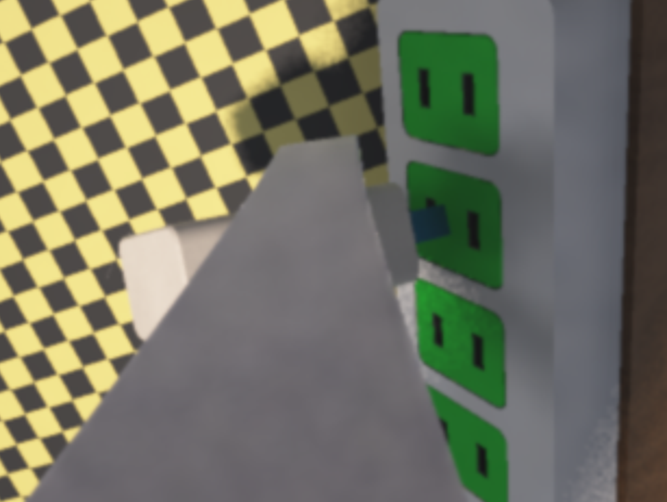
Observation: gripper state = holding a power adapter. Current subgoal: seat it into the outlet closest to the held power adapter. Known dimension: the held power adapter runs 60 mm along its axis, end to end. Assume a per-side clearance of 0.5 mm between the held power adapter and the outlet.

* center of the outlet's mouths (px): [451, 222]
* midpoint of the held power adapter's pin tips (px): [426, 222]
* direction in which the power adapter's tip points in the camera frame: [0.82, -0.16, 0.55]
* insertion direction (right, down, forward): [0.82, -0.24, 0.52]
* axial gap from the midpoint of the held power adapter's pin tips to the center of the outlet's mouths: 3 mm
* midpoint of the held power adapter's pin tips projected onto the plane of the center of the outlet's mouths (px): [438, 218]

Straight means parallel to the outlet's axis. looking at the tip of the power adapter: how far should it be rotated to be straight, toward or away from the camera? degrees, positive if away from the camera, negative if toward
-3°

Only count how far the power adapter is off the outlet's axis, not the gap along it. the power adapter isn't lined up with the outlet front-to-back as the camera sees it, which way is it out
back, away from the camera

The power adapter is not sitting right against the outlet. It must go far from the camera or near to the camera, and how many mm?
Near to the camera, by 4 mm.

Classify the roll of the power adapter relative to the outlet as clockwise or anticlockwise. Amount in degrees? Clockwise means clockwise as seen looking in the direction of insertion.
anticlockwise, 19°

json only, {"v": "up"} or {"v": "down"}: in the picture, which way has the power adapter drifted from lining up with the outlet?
{"v": "up"}

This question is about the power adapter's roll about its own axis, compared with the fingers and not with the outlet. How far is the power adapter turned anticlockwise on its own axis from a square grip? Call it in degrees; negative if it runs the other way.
+19
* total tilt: 5°
